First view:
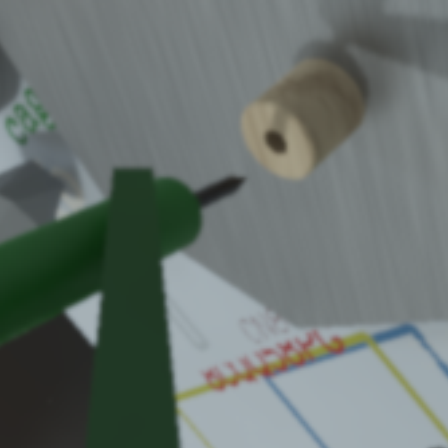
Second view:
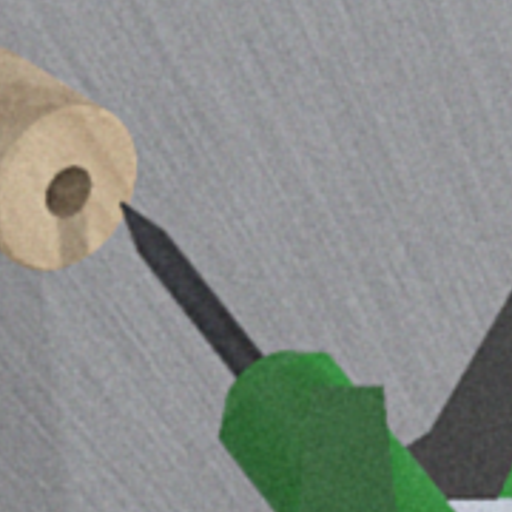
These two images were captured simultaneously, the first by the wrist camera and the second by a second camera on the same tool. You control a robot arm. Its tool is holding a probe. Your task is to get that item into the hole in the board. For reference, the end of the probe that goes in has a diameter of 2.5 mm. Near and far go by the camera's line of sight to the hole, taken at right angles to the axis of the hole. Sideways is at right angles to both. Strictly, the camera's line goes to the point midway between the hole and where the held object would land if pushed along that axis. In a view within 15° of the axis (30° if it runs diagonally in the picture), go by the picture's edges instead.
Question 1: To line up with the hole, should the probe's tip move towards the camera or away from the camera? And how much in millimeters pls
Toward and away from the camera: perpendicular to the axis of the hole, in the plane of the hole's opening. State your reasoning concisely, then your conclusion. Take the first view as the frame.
The first view: leading end at (245, 178), hole at (275, 142)
The second view: leading end at (121, 202), hole at (68, 192)
Let g be the gap along the axis, d the offset away from the first view's camera, and s the offset downward in the first view
s ≈ 1.0 mm
In the first view it looks 6.3 mm out along the axis: 0.79 g + 0.61 d = 6.3
In the second view it looks -1.4 mm across the axis (down is positive): -0.92 d + 0.38 s = -1.4
Solving: g = 6.5 mm, d = 1.9 mm
Answer: 1.9 mm towards
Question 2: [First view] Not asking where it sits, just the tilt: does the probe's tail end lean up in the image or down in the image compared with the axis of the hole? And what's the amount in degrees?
9° up
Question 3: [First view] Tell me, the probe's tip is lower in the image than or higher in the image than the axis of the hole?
Lower
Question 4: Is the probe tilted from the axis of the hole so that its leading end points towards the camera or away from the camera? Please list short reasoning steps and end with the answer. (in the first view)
If it were straight, the probe would be seen about 55° from end-on
It's seen about 34° from end-on
Its tail end leans 55 - 34 = 21° towards the camera, so its leading end points away from the camera
Answer: Away
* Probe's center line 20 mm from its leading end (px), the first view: (161, 217)
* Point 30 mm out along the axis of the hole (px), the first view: (129, 270)
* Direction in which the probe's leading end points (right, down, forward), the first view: [0.60, -0.29, 0.75]
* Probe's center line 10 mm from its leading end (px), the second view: (205, 310)
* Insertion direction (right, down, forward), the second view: [-0.67, -0.50, 0.55]
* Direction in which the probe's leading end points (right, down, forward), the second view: [-0.60, -0.77, 0.24]
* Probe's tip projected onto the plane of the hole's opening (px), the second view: (65, 165)
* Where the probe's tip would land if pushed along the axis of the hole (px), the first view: (274, 153)
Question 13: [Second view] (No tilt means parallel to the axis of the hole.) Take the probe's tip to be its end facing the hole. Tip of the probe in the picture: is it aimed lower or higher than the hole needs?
higher
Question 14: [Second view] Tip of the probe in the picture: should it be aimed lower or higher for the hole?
lower
